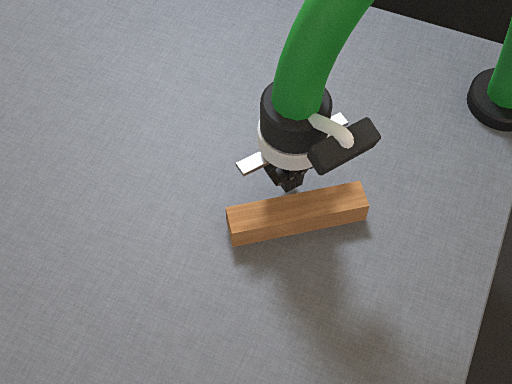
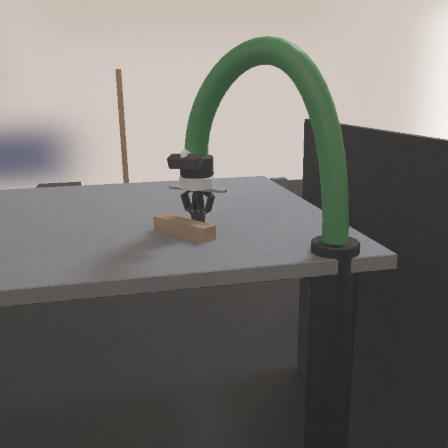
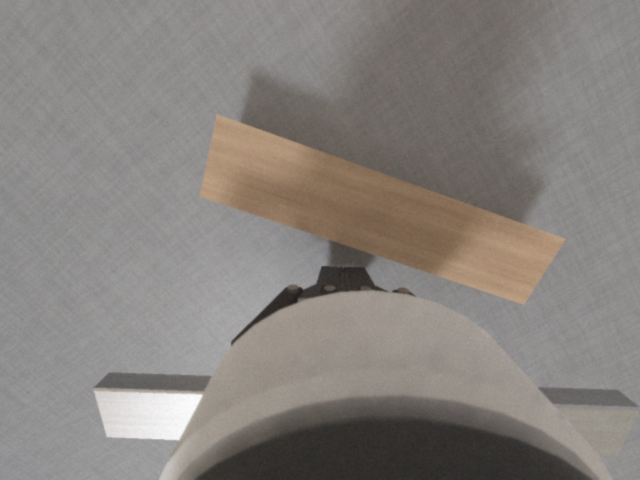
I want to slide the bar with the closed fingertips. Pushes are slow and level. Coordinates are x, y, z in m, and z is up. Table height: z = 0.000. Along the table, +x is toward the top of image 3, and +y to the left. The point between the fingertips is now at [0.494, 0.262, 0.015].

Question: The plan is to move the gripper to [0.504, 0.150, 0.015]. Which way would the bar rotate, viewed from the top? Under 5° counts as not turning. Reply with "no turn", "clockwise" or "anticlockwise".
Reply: anticlockwise

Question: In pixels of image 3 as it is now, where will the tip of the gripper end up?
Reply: [565, 265]

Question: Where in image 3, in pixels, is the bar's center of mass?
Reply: [377, 211]

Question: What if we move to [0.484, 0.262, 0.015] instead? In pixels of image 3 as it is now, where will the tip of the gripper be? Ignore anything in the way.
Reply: [341, 298]

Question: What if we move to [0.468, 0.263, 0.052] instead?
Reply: [344, 375]

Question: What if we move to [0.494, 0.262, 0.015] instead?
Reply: [342, 282]

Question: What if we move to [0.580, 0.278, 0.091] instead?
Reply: [288, 14]
